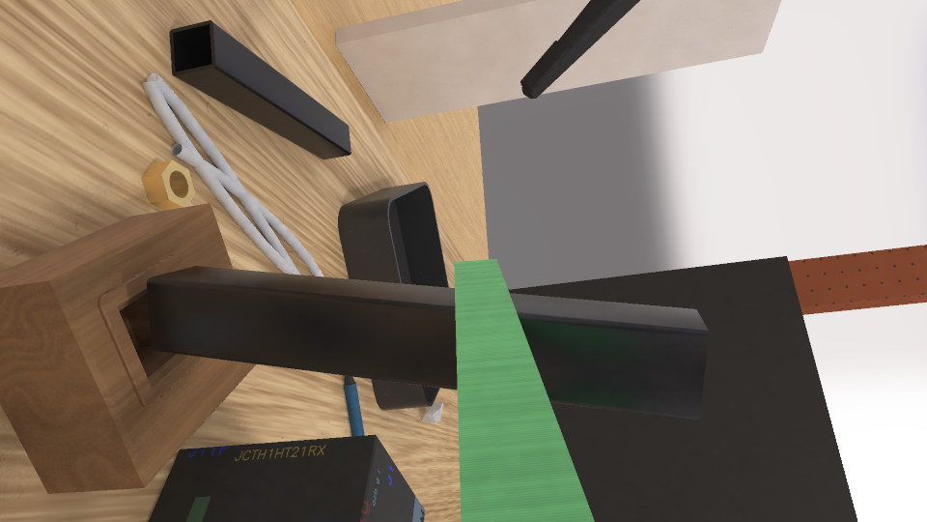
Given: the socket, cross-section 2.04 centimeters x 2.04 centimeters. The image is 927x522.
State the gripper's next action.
Swing the held bar's tail end 11.6° up in the image and 2.1° away from the camera, pivoting on its tip. Roll it 11.5° counterclockwise, as seen from its tail end. Move the held bar 5 mm down in the image and 3 mm away from the camera. Then slide it straight in.

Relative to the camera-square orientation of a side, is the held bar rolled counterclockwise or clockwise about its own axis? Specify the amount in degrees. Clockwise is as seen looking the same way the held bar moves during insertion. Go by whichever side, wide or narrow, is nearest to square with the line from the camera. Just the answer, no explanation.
counterclockwise, 18.3°

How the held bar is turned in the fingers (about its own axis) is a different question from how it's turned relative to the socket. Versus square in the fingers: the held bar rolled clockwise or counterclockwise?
clockwise

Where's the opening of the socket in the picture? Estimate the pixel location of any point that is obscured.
[163, 327]

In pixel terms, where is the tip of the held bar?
[176, 306]

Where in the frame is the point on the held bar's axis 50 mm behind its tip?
[342, 324]

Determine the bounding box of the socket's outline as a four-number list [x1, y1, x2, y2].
[125, 280, 196, 377]

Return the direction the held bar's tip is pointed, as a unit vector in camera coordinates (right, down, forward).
[-0.97, -0.07, 0.24]

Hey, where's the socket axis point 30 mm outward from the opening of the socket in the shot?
[258, 315]

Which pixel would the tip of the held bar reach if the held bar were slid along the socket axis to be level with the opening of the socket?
[154, 309]
